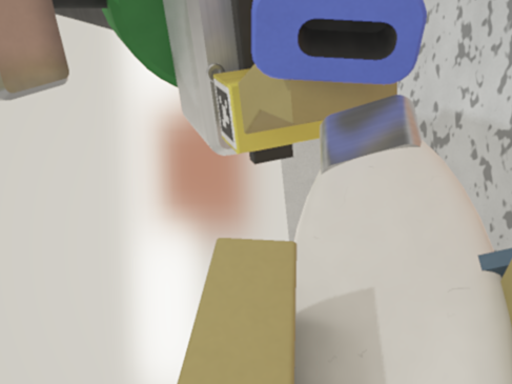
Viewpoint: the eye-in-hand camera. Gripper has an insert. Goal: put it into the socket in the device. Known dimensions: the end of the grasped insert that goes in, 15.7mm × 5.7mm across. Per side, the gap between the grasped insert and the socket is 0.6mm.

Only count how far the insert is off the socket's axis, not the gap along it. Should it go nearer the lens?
Yes
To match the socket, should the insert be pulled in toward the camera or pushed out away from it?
Pulled in
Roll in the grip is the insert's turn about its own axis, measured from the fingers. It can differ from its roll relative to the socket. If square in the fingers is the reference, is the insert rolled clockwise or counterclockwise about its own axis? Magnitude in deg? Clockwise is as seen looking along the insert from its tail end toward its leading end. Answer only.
24° counterclockwise
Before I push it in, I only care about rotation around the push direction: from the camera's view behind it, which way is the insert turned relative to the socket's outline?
Counterclockwise
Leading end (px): [366, 118]
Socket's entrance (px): [347, 39]
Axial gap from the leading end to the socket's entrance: 12 mm
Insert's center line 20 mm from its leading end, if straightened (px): [376, 201]
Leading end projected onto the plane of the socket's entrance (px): [361, 79]
